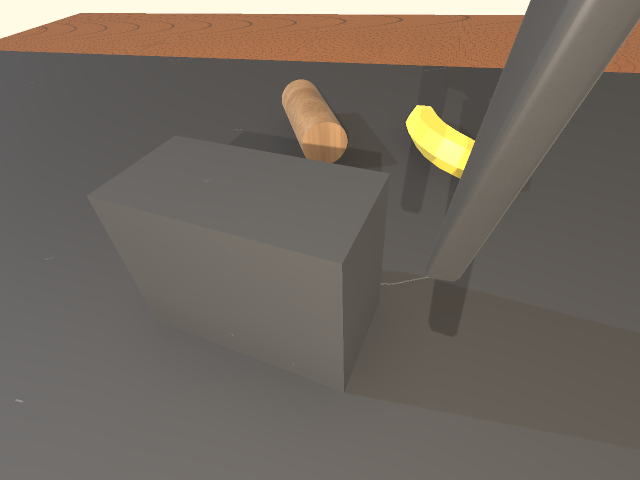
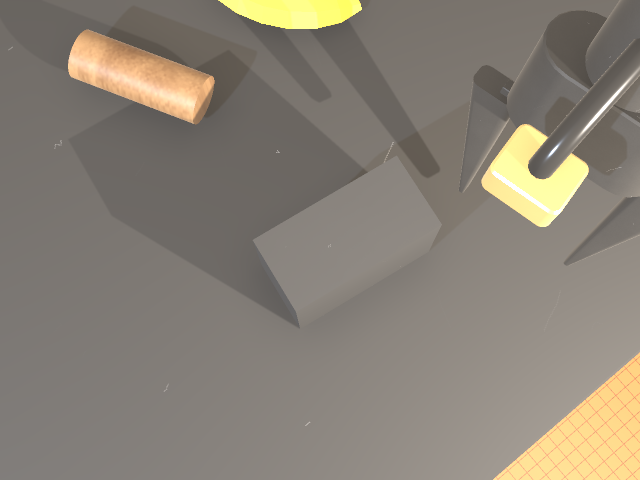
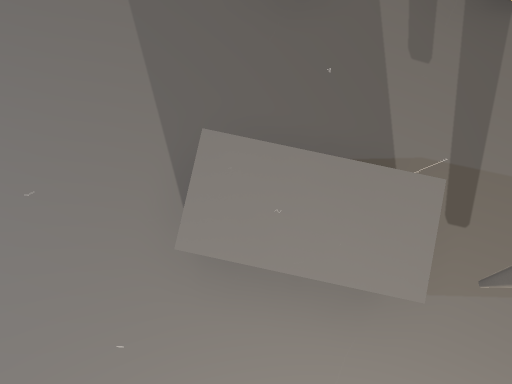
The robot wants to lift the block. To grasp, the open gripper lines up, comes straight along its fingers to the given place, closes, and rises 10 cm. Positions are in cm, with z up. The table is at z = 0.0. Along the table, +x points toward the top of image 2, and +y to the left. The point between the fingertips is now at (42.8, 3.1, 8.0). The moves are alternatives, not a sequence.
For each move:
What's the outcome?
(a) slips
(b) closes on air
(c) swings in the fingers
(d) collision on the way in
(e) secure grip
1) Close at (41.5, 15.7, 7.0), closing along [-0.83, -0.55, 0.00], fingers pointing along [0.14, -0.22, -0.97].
e
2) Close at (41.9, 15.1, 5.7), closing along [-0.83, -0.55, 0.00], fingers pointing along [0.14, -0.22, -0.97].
e
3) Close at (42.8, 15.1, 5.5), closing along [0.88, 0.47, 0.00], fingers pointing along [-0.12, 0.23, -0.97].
e
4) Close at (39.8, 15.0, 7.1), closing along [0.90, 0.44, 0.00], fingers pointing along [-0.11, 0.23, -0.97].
d
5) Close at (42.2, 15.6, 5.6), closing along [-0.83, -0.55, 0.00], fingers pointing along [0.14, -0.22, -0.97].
e
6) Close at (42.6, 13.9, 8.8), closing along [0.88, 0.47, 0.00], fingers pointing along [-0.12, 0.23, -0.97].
e
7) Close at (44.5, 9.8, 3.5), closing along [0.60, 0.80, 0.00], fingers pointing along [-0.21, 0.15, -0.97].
a
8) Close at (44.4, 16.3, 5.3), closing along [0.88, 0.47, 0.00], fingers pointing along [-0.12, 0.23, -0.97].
d
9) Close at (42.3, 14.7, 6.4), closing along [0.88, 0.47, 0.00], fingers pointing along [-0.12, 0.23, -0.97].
e
